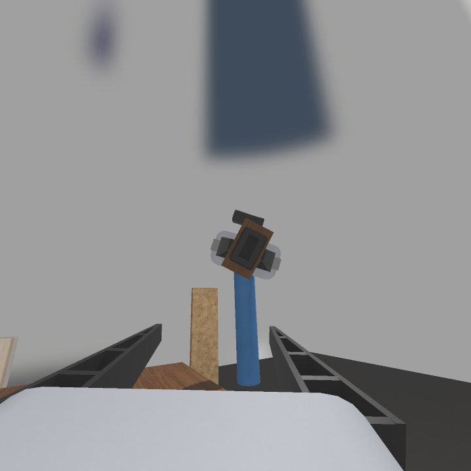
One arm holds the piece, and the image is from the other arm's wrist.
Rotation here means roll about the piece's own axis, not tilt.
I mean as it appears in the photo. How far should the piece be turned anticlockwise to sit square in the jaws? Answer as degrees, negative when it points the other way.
10
